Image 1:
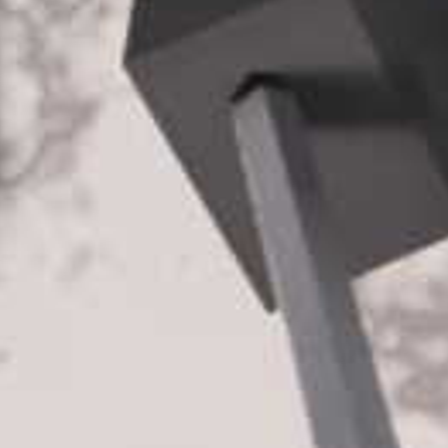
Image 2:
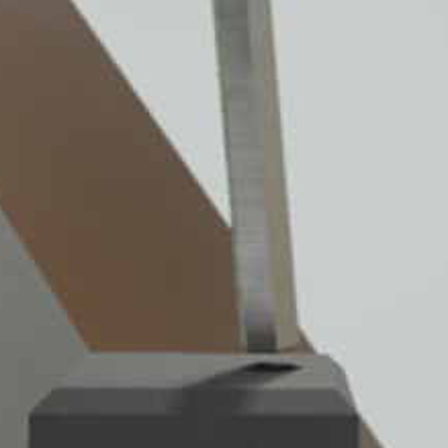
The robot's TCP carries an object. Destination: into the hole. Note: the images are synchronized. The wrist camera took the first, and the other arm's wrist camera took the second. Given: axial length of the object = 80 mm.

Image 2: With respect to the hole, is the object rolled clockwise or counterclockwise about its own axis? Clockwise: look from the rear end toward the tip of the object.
clockwise
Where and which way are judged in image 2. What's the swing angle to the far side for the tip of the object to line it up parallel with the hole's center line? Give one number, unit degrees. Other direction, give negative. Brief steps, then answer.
If it were straight, the object would be seen about 81° from end-on
It's seen about 73° from end-on
Its rear end leans 81 - 73 = 8° to the near side, so its tip points to the far side
So: -8
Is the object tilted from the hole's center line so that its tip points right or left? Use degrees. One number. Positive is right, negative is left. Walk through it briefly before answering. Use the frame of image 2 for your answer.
Tip at (270, 346)
30 mm back along its center line: (244, 37)
If it were straight, that would be at (270, 36)
The difference has a component of 25.9 px left
At about 10.29 px/mm, that's 25.9 / 10.29 = 2.5 mm
Its rear end leans asin(2.5 / 30) = 5° that way, so its tip points right
So: 5
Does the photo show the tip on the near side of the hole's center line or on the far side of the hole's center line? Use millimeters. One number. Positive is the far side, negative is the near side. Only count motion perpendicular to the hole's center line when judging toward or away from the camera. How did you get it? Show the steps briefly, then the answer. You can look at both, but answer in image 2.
Image 2: tip at (270, 346), hole at (271, 367)
Image 1: tip at (265, 113), hole at (266, 100)
Let g be the gap along the axis, d the offset away from image 2's camera, and s the offset to the right in image 2
s ≈ -0.1 mm
In image 2 it looks 2.0 mm out along the axis: 0.98 g + 0.17 d = 2.0
In image 1 it looks 0.0 mm across the axis (right is positive): -0.89 d - 0.46 s = 0.0
Solving: g = 2.0 mm, d = 0.1 mm
So: 0.1
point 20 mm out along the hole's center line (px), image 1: (261, 240)
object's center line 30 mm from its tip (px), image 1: (327, 342)
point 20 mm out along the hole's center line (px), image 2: (271, 158)
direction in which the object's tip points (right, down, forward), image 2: [0.09, 1.00, 0.04]
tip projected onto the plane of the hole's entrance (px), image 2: (270, 367)
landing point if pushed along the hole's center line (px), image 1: (266, 101)
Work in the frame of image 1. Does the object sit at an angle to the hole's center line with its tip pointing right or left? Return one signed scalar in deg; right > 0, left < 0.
-9
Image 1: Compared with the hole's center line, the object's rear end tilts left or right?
right
